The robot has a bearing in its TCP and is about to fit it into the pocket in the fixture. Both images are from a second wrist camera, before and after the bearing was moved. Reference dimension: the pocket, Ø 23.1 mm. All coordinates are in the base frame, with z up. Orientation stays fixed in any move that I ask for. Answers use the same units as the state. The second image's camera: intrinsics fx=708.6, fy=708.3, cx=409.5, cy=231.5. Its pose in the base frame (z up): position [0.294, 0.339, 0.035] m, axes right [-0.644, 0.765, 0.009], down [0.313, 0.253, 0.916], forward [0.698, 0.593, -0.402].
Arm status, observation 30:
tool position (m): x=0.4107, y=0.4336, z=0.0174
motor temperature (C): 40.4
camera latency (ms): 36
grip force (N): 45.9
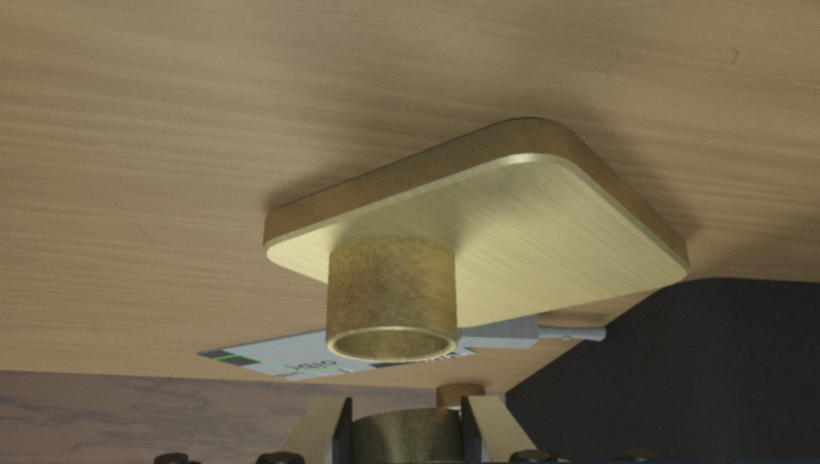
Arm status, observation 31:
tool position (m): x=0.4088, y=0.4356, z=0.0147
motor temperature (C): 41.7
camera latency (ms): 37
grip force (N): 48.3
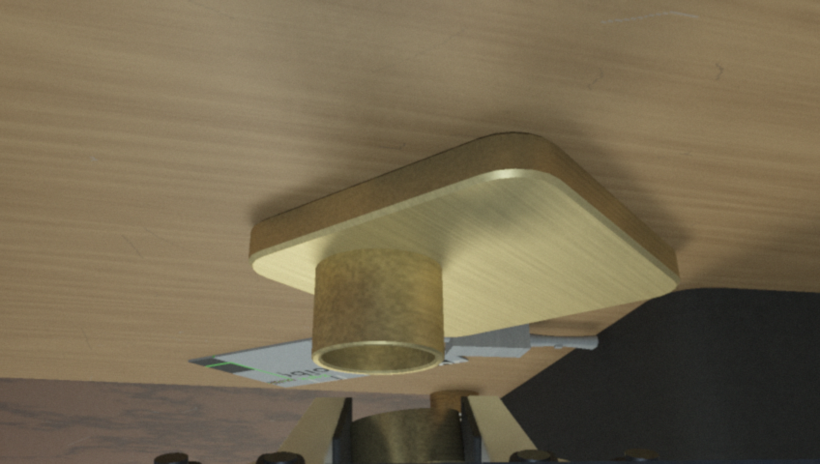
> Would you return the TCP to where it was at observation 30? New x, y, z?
x=0.4107, y=0.4336, z=0.0174
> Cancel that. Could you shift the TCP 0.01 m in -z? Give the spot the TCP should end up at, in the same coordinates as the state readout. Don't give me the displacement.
x=0.4088, y=0.4356, z=0.0047
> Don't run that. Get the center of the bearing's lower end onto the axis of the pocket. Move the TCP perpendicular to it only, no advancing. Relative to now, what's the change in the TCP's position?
x=0.0005, y=-0.0064, z=0.0000
